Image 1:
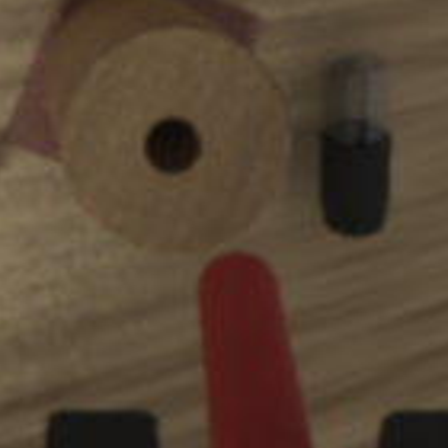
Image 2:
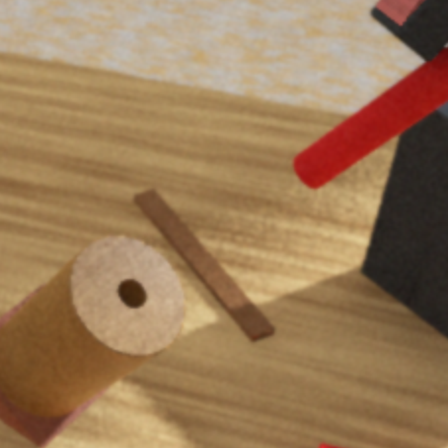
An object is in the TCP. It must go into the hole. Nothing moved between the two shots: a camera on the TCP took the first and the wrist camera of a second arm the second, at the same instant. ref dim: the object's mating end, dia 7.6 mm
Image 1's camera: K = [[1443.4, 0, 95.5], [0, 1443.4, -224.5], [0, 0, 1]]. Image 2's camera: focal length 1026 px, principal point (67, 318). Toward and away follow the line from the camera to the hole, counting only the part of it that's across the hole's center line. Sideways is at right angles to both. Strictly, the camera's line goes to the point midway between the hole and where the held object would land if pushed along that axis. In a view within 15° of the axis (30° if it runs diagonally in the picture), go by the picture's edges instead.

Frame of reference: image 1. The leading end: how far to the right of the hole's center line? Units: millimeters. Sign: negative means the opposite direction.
-2.9
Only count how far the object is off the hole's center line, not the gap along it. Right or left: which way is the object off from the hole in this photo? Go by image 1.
It's off to the left.
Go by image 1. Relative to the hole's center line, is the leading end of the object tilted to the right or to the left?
Right
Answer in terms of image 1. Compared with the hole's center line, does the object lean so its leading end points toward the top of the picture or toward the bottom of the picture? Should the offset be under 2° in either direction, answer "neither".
Up
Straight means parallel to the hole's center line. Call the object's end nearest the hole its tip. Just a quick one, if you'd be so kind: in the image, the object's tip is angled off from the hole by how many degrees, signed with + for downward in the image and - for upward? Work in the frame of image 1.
-9°
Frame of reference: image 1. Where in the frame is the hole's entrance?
(172, 145)
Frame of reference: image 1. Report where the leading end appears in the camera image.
(238, 291)
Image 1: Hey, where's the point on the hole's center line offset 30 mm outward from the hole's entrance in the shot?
(207, 197)
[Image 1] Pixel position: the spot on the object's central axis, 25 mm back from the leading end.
(260, 444)
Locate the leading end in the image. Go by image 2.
(307, 171)
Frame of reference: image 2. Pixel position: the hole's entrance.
(132, 293)
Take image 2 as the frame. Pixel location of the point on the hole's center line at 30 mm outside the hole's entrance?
(196, 242)
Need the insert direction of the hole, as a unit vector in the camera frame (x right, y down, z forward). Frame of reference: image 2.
[-0.41, 0.35, 0.84]
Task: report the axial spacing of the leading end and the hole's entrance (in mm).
66.0 mm
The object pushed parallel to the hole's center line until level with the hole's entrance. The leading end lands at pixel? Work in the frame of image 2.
(142, 299)
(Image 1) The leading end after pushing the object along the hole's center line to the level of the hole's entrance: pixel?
(151, 146)
